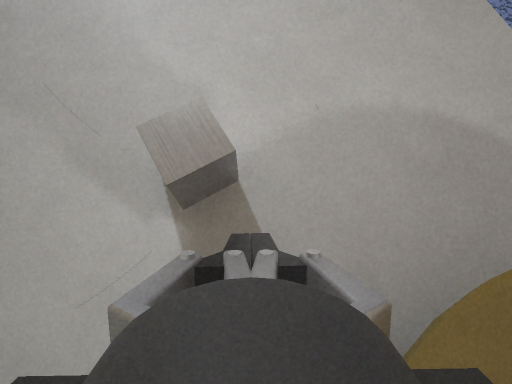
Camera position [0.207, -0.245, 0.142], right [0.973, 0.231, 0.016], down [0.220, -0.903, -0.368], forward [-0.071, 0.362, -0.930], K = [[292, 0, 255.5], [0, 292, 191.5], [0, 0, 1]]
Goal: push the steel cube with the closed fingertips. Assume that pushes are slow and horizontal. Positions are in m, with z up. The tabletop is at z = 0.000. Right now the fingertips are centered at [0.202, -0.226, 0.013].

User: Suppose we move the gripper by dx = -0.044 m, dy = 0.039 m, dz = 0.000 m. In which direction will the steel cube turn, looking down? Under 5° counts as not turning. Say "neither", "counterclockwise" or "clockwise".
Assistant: clockwise
